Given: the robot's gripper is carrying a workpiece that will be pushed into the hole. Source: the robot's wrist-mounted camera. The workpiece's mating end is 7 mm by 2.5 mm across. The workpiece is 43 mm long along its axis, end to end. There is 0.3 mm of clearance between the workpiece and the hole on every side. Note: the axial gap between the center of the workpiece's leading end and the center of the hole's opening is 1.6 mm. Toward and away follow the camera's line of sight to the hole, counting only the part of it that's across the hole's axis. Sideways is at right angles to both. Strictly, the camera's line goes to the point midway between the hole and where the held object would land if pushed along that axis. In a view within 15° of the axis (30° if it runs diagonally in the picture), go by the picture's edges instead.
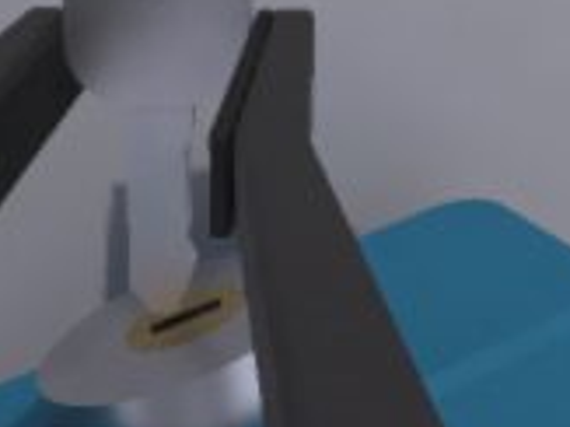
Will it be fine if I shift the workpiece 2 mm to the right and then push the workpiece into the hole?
No. Tilt the workpiece's rear end 10° to the left and 16° further from the camera, pivoting on its tip. Turn it 21° anticlockwise, as seen from its rear end. Then make that move, and slide it straight in.

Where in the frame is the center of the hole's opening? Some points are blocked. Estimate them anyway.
(186, 316)

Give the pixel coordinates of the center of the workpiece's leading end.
(166, 306)

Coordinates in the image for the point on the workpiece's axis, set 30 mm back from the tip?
(161, 44)

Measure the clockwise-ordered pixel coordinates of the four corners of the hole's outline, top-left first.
(149, 325), (218, 297), (223, 307), (152, 336)

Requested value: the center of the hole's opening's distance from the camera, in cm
12.3 cm

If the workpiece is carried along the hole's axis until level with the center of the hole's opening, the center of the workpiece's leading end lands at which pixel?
(170, 321)

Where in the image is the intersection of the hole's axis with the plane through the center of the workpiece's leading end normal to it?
(183, 301)

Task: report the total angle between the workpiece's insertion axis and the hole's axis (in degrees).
19°
